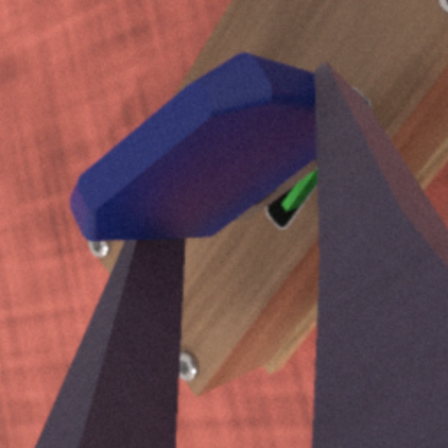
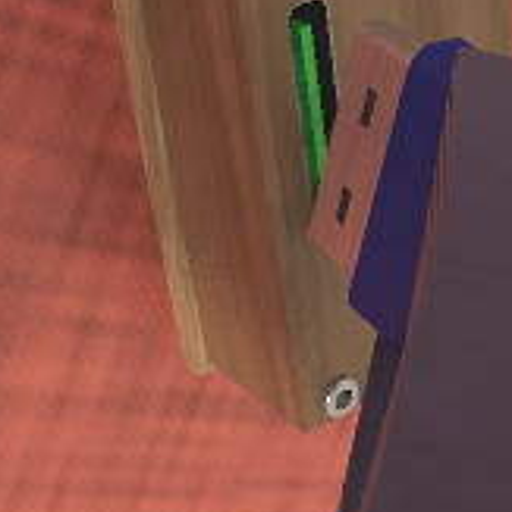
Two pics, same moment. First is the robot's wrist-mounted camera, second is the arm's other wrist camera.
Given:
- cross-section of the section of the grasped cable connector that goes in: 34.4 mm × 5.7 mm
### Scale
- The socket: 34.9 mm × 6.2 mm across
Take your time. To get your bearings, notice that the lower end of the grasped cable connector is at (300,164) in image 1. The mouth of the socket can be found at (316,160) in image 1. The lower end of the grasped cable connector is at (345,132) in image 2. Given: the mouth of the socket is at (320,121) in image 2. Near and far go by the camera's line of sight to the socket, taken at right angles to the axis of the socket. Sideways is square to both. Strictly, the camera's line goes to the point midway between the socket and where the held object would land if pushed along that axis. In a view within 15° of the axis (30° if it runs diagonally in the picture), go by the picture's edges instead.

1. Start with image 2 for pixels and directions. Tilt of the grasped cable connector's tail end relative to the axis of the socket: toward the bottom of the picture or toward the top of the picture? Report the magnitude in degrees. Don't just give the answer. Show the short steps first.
Tip at (345,132)
10 mm back along its center line: (395,172)
If it were straight, that would be at (395,155)
The difference has a component of 14.7 px toward the bottom of the picture
At about 7.81 px/mm, that's 14.7 / 7.81 = 1.9 mm
Its tail end leans asin(1.9 / 10) = 11° that way, so its tip points toward the top of the picture
Answer: 11 deg down
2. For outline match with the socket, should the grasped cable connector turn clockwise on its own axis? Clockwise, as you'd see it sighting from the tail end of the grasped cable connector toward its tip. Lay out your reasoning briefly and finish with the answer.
Across its tip, its midline runs from (320,236) to (373,18)
Matched to the socket, that would run from (339,228) to (352,24)
So it's rolled about 12° clockwise
Answer: No
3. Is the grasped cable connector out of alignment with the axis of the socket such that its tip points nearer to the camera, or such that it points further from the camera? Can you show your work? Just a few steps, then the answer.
If it were straight, the grasped cable connector would be seen about 44° from end-on
It's seen about 54° from end-on
Its tail end leans 54 - 44 = 10° further from the camera, so its tip points nearer to the camera
Answer: Nearer
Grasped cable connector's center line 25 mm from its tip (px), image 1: (236,157)
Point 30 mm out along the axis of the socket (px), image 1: (217,182)
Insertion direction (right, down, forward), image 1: [0.65, -0.03, 0.76]
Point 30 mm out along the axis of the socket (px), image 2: (474,193)
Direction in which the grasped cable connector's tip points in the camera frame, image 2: [-0.66, -0.46, 0.59]
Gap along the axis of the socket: 5.3 mm
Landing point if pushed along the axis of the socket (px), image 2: (321,121)
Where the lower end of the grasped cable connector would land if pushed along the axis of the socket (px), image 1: (315,160)
